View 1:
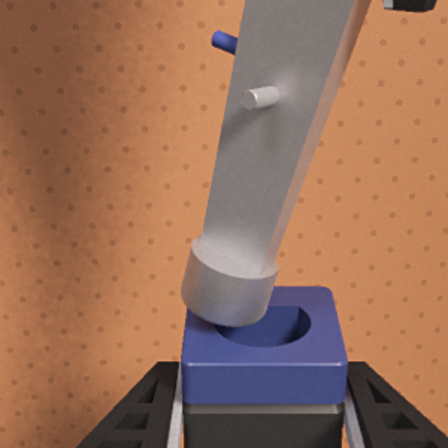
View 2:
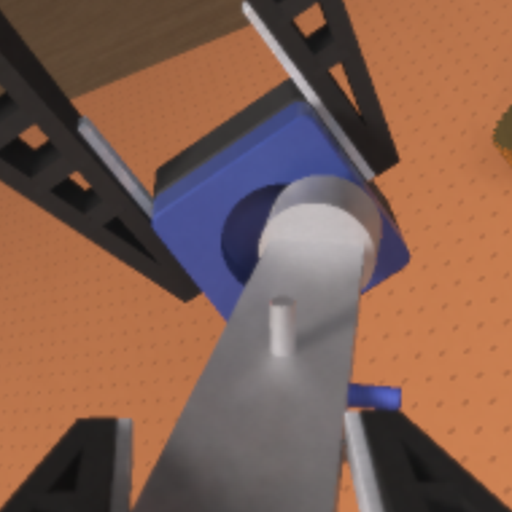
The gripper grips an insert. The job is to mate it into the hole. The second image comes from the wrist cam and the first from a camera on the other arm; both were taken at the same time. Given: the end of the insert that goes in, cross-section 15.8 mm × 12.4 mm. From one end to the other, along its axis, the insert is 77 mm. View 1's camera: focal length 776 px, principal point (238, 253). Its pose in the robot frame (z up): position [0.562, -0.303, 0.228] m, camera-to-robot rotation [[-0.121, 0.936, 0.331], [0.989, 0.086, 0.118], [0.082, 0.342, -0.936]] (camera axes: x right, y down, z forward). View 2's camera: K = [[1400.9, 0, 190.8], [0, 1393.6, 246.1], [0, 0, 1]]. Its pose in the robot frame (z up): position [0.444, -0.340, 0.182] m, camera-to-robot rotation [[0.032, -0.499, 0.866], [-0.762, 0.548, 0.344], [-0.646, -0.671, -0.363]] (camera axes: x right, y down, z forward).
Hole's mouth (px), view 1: (262, 321)
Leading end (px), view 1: (222, 302)
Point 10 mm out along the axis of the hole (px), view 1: (263, 272)
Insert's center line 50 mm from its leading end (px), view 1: (298, 27)
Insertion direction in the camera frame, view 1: [0.00, 0.90, 0.43]
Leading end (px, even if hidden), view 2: (326, 223)
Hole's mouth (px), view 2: (282, 241)
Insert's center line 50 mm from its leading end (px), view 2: (268, 419)
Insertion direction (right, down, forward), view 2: [-0.01, -0.36, 0.93]
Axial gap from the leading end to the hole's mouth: 4 mm
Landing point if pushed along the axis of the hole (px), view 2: (323, 214)
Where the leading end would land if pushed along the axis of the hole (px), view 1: (222, 321)

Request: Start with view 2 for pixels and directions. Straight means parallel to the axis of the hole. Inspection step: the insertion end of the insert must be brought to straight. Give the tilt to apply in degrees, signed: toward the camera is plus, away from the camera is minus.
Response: -3°

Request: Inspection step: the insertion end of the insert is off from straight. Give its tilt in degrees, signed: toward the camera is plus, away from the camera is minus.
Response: 3°

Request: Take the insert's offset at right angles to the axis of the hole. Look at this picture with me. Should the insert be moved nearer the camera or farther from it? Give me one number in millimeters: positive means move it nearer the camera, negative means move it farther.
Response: -3 mm

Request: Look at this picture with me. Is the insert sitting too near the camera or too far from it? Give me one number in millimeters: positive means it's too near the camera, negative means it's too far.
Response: +3 mm

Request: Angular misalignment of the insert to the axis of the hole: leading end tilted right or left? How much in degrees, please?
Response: Right, 14 degrees

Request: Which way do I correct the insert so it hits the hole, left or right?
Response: left

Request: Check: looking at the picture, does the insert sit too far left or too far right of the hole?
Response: Too far right

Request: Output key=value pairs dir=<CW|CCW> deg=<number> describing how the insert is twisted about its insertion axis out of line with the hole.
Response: dir=CW deg=34

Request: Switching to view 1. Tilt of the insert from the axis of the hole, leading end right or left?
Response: Left
